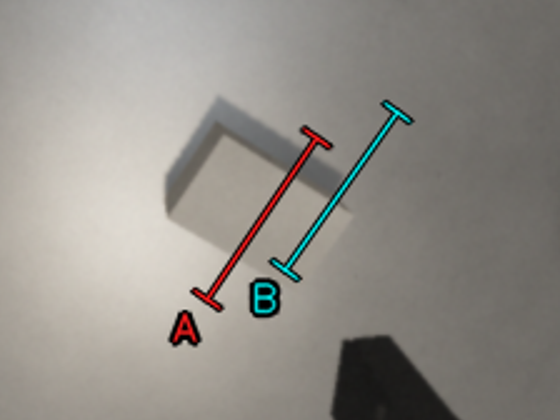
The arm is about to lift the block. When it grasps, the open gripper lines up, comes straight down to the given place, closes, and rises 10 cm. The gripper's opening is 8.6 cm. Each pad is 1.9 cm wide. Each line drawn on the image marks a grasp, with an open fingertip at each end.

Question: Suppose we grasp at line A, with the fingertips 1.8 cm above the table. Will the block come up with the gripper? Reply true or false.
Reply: true
